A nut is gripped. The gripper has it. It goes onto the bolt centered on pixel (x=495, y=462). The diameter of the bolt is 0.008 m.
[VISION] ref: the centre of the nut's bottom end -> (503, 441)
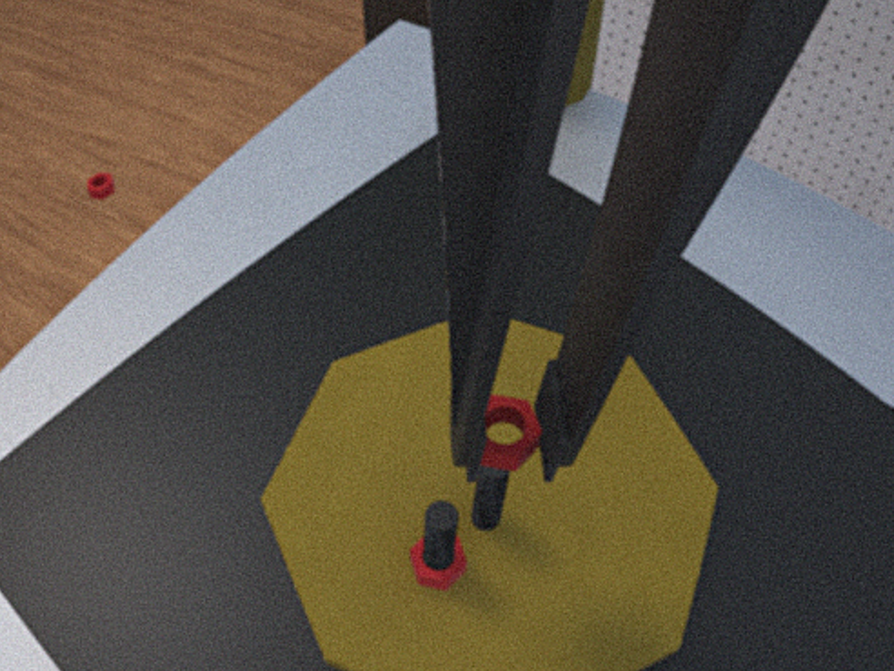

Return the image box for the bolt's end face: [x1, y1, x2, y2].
[479, 448, 511, 477]
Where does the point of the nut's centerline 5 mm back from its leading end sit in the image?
(504, 429)
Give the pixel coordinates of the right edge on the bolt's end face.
(511, 465)
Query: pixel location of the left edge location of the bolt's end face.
(479, 460)
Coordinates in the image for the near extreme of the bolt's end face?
(493, 476)
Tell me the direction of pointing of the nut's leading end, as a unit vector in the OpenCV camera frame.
[0.13, 0.46, 0.88]
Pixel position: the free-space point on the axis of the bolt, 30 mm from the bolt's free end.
(507, 391)
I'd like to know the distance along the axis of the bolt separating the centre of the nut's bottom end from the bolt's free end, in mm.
27
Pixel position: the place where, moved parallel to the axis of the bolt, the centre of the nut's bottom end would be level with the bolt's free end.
(492, 500)
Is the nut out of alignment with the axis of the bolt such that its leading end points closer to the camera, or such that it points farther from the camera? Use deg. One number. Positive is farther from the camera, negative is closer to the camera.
3
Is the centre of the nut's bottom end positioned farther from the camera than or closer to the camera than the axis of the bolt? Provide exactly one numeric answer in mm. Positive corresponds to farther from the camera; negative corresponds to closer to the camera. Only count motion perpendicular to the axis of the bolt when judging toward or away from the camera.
-10
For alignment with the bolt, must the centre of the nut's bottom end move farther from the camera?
Yes
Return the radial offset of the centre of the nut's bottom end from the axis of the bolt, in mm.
10
